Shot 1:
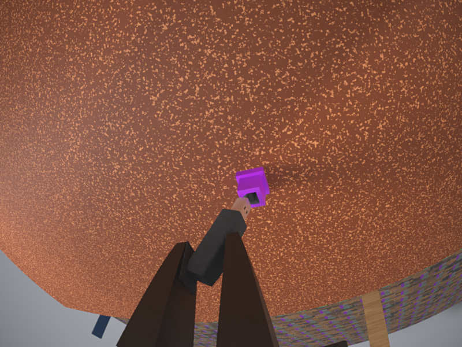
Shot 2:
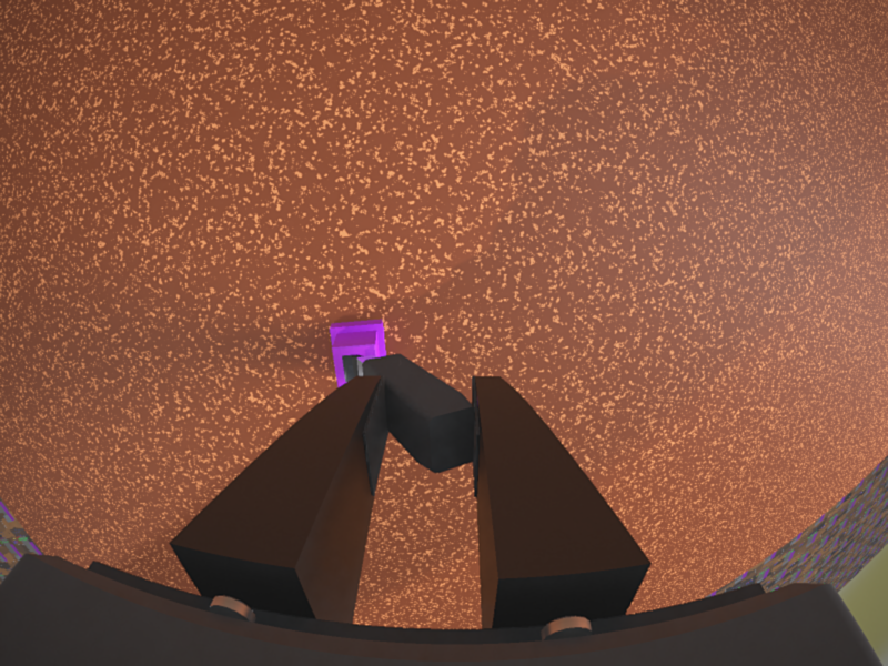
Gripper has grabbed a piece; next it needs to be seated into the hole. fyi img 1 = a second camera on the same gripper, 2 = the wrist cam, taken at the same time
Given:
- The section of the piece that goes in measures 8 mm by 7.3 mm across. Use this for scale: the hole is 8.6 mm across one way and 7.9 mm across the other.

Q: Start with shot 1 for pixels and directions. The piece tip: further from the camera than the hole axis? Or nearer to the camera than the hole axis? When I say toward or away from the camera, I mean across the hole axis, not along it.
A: Further

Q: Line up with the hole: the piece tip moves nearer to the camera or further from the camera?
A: Nearer

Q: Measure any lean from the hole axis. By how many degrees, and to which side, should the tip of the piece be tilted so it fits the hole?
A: 18° to the left

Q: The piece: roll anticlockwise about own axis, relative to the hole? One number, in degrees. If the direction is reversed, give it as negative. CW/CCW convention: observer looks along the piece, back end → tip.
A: -2

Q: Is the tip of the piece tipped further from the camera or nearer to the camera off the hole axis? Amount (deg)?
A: Nearer, 12°

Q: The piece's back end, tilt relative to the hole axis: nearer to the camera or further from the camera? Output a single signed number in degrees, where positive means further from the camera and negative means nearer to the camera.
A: 12
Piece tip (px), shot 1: [244, 201]
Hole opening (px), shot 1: [251, 198]
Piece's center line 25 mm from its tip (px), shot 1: [224, 236]
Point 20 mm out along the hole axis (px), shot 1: [248, 224]
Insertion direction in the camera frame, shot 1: [0.14, -0.54, 0.83]
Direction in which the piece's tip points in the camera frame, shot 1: [0.44, -0.64, 0.63]
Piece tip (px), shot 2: [369, 368]
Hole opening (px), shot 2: [356, 367]
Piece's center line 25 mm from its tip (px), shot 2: [402, 397]
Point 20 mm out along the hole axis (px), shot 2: [351, 399]
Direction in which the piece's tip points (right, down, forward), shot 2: [-0.48, -0.20, 0.85]
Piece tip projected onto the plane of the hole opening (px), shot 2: [370, 366]
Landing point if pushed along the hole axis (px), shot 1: [244, 200]
